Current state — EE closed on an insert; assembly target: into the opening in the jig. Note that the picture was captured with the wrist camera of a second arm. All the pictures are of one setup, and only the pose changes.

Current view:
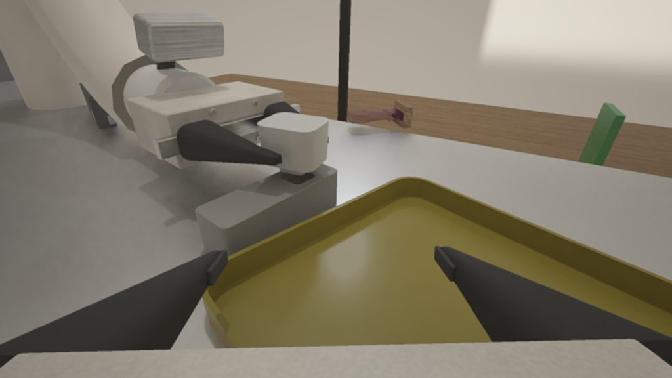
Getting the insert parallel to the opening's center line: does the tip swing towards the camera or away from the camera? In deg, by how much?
0°
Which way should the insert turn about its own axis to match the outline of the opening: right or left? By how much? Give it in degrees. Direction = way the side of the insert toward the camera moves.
18° left
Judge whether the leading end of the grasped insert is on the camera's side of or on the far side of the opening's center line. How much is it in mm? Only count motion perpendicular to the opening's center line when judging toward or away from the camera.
2.3 mm to the far side
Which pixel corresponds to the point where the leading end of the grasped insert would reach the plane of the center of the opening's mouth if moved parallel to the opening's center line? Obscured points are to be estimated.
(296, 174)
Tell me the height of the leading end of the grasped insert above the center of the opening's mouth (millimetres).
4.5

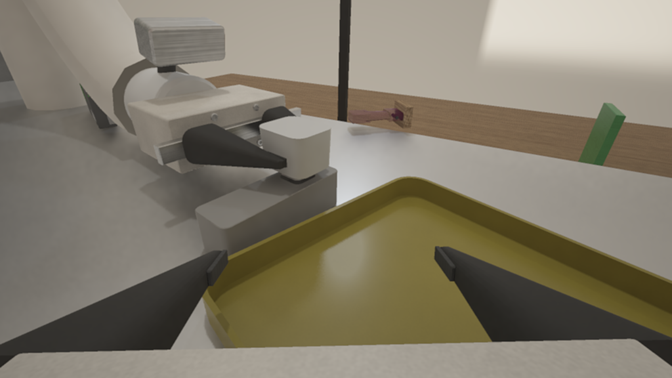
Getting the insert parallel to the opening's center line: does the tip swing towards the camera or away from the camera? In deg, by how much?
0°
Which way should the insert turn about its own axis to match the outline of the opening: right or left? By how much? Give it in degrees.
0°
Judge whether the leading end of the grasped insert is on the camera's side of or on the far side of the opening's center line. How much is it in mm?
0.0 mm
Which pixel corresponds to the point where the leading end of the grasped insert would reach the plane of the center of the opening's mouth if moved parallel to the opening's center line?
(297, 176)
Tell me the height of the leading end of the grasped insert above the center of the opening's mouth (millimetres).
2.1

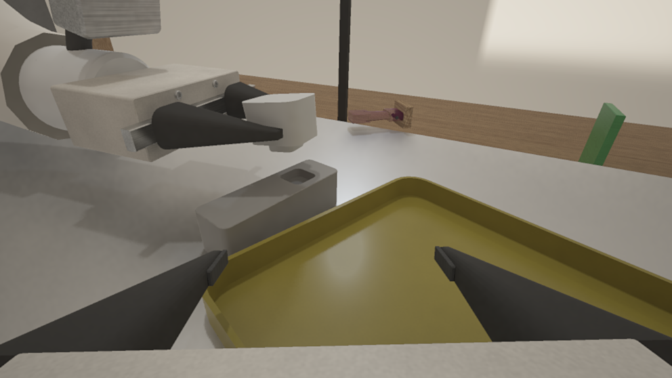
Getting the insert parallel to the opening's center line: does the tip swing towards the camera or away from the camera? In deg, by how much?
6° away
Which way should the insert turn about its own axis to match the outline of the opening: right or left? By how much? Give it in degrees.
16° left
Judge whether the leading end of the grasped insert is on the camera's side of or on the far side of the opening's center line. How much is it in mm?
5.3 mm to the far side
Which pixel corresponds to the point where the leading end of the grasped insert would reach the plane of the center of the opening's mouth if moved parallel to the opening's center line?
(288, 172)
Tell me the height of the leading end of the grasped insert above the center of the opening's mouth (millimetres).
17.2

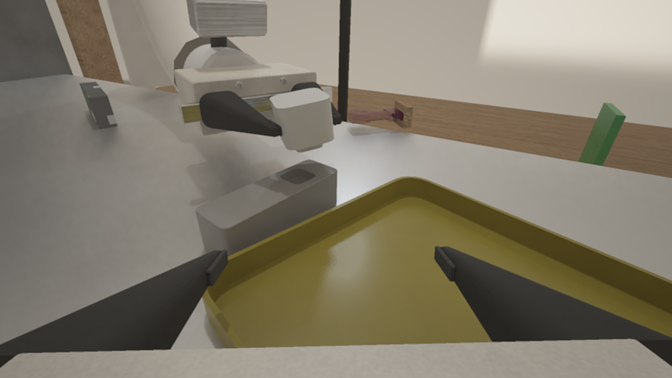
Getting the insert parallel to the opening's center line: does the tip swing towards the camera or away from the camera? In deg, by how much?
0°
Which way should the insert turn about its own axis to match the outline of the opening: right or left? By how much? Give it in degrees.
33° right
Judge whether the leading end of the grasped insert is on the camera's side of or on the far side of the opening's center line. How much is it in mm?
6.3 mm to the far side
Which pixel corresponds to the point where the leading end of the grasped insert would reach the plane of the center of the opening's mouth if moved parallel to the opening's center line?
(308, 171)
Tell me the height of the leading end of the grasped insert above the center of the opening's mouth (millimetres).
17.8

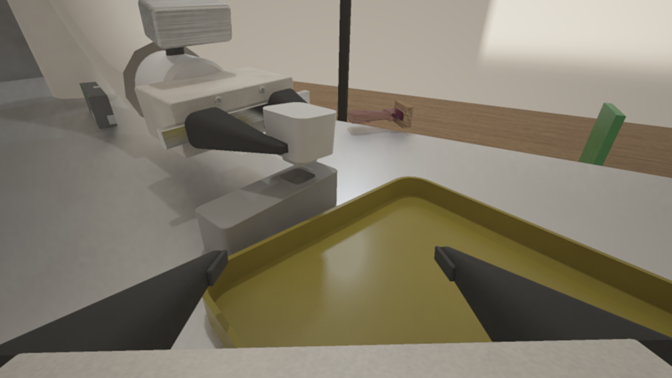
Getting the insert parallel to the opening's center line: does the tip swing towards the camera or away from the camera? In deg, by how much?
3° away
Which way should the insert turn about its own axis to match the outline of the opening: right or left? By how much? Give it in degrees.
4° right
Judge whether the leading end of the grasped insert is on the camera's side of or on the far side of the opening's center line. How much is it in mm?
2.5 mm to the camera's side
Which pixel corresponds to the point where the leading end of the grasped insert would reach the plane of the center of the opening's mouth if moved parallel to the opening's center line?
(300, 177)
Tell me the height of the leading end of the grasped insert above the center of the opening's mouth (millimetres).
12.3

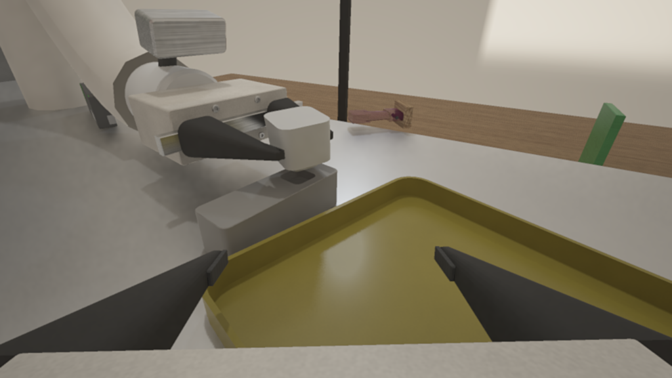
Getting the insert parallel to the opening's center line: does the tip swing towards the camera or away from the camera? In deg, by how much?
1° towards
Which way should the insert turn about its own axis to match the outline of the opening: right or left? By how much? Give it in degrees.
22° right
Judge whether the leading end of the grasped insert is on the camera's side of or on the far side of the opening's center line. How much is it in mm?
1.2 mm to the far side
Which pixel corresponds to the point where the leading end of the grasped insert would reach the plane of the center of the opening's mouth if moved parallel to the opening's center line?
(301, 175)
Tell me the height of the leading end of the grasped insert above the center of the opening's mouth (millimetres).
7.7

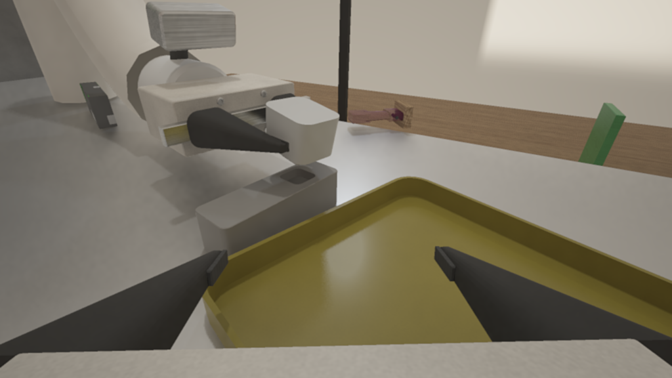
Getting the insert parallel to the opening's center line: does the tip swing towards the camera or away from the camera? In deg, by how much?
6° towards
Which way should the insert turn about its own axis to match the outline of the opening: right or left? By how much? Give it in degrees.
4° right
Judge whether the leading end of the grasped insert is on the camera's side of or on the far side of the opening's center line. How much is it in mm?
1.4 mm to the far side
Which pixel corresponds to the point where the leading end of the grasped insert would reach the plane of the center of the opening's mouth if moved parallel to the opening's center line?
(299, 175)
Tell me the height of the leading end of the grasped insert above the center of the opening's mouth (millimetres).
12.8

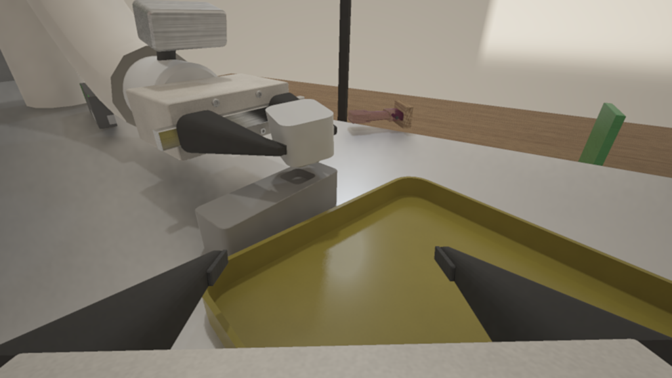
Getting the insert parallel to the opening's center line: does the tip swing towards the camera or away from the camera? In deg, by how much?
4° towards
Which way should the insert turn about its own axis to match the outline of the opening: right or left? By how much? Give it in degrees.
24° right
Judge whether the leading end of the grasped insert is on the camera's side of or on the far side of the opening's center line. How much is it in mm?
1.9 mm to the camera's side
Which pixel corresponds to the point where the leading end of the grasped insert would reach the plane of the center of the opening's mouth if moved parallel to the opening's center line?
(305, 177)
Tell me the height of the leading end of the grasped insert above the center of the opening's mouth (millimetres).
12.4
